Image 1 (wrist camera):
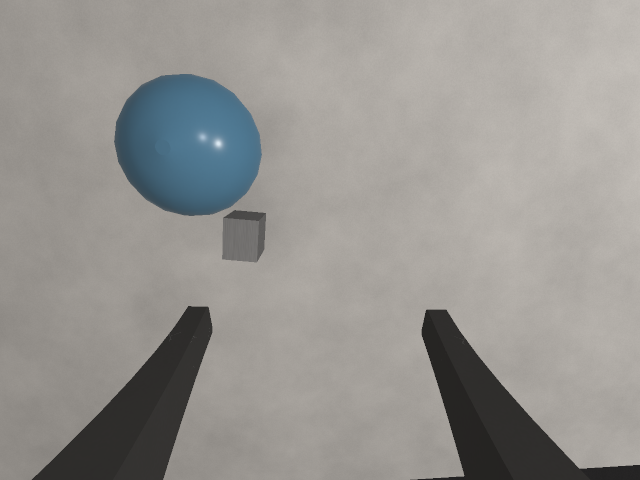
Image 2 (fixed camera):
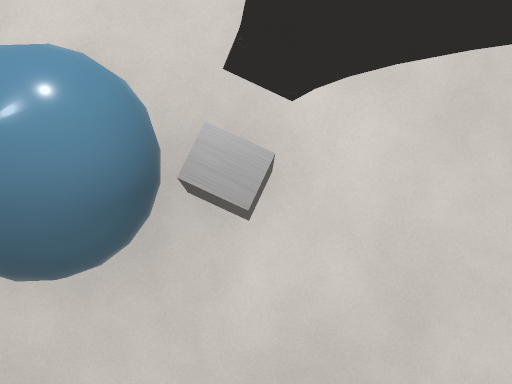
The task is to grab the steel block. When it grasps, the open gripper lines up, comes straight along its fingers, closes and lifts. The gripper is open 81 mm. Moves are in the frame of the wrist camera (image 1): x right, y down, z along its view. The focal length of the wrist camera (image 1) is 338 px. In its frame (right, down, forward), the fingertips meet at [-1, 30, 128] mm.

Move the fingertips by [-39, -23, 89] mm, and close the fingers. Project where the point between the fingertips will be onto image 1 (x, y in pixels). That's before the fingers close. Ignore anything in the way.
[257, 250]

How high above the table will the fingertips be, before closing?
14 mm

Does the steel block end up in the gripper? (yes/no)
yes

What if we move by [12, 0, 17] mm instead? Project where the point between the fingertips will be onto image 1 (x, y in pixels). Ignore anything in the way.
[345, 309]

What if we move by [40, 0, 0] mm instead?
[422, 319]
